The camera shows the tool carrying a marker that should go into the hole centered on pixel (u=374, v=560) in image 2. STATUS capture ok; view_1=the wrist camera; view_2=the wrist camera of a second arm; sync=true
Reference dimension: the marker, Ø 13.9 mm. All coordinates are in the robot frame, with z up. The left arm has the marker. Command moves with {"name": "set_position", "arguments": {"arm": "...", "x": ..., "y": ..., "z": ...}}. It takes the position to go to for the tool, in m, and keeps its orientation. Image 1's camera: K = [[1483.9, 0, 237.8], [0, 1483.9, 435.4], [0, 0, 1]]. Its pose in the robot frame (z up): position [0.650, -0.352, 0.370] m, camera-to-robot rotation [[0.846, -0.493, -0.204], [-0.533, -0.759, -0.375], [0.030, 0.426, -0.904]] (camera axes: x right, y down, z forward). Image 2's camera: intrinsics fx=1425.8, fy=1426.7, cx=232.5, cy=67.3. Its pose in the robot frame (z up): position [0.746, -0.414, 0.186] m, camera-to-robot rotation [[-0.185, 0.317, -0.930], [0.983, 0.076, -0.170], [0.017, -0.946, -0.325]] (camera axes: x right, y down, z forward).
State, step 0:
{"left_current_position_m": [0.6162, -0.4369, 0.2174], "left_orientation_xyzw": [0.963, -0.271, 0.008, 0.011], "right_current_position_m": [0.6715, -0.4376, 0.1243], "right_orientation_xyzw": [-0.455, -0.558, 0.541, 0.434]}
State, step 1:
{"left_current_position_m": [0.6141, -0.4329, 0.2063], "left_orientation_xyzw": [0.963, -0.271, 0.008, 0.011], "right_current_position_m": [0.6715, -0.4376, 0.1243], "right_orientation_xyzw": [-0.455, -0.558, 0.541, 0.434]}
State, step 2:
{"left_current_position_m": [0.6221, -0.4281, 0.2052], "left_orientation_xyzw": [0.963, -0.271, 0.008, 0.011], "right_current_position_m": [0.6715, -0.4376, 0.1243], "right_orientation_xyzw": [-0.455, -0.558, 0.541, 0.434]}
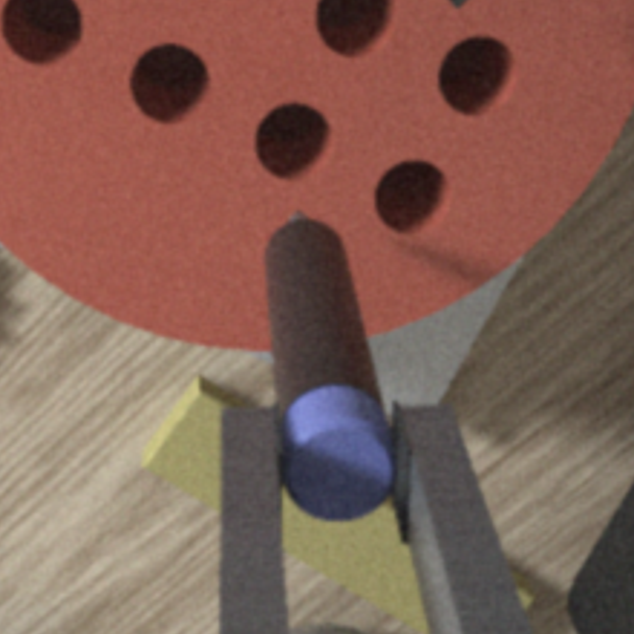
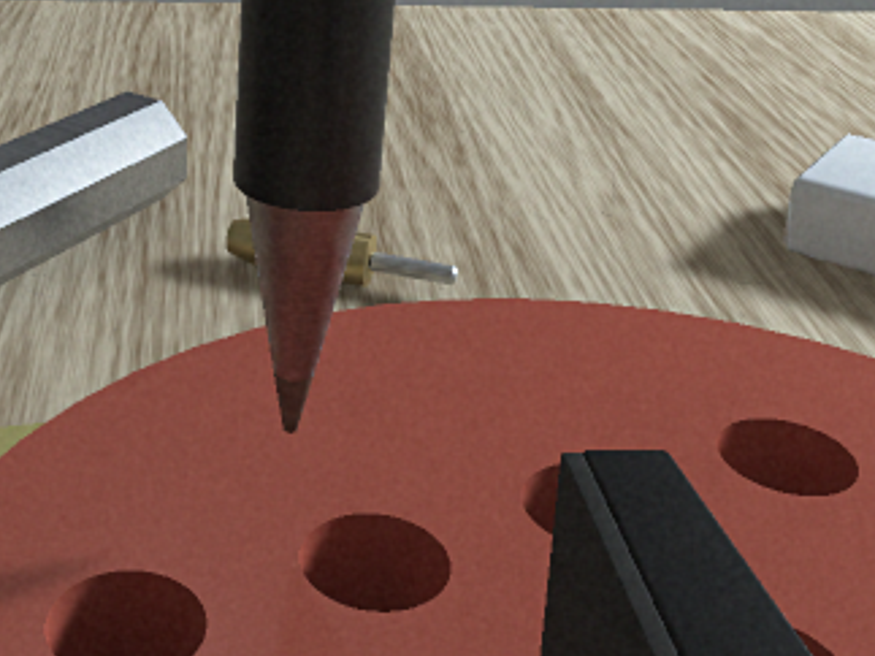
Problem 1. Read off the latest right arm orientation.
[-0.455, -0.558, 0.541, 0.434]
